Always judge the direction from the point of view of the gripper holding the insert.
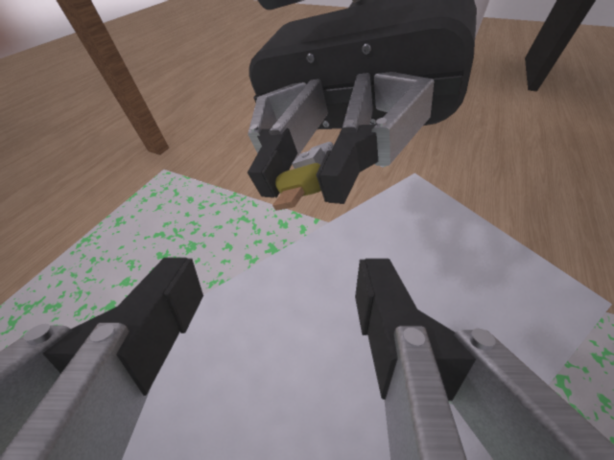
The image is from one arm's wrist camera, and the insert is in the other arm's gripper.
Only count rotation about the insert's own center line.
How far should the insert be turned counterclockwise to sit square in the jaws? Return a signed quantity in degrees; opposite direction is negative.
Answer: 17
